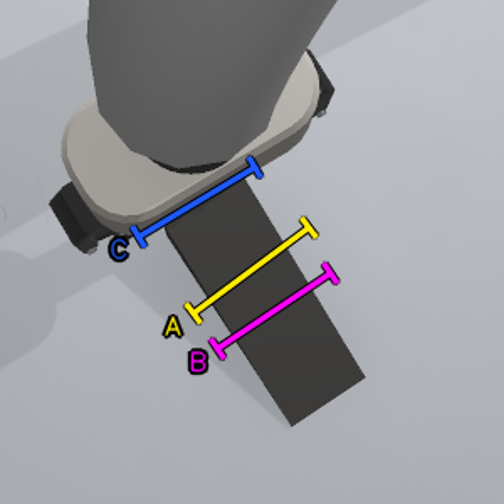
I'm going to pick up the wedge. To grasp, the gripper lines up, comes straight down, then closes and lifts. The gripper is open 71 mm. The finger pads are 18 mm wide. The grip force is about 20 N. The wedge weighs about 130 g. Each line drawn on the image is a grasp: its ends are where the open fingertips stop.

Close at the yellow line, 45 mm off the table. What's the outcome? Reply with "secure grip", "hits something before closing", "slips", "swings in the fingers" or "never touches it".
never touches it
